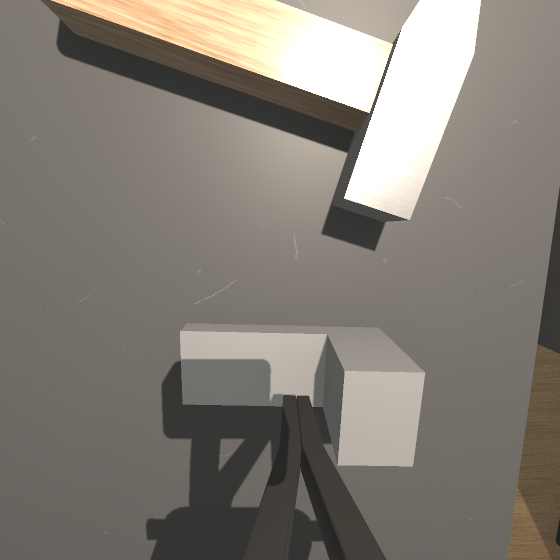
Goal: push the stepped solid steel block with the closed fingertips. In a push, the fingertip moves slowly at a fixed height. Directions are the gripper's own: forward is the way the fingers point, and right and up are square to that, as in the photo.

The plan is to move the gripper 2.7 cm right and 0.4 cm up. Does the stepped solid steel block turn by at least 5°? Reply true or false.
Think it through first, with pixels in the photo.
The push goes from (295, 406) to (355, 398).
In the photo, it goes mostly right.
The center of mass is at (318, 377). Projected to the push's height, it's at (325, 401).
The push's line passes through the center of mass.
Pushing right, through the center of mass, slides it with almost no turn.
Answer: false

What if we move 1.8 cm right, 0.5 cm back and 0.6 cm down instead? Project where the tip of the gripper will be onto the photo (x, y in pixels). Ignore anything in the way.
(336, 426)

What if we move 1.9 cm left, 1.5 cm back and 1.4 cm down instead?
(250, 459)
